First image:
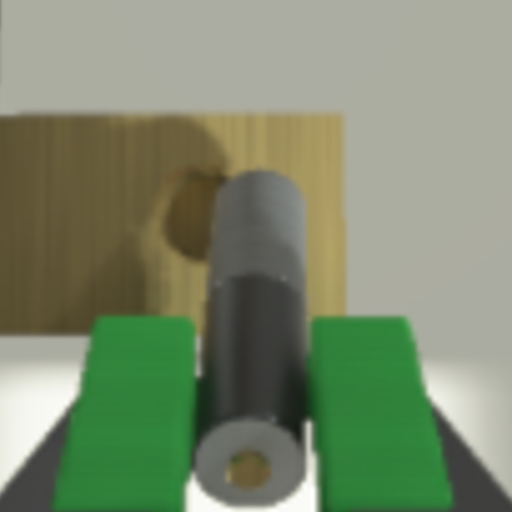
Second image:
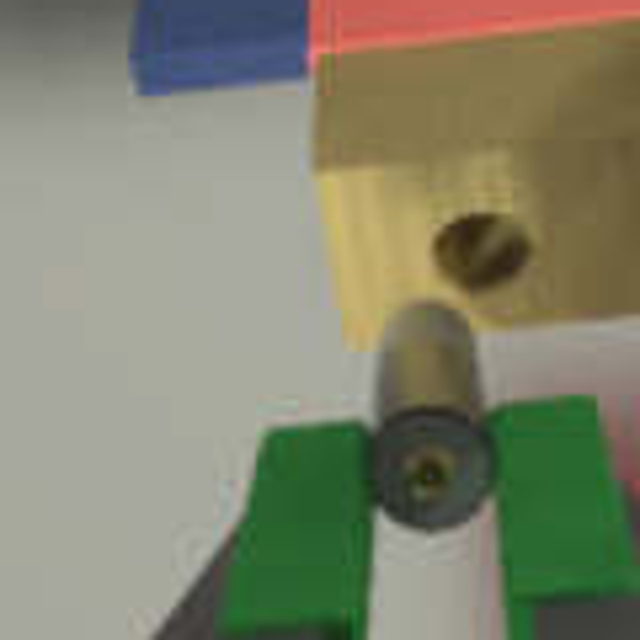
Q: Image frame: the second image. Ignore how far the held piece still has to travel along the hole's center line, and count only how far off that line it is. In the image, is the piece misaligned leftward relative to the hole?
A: Yes
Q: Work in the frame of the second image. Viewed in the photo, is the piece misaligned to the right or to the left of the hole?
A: Left
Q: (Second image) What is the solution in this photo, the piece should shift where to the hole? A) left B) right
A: B
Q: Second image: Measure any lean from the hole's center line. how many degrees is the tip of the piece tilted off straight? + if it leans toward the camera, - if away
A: -31°
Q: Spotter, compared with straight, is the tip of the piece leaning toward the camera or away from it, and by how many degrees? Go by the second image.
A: Away from the camera, 31°
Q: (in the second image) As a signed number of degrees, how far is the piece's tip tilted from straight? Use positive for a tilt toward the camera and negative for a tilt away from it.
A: -31°
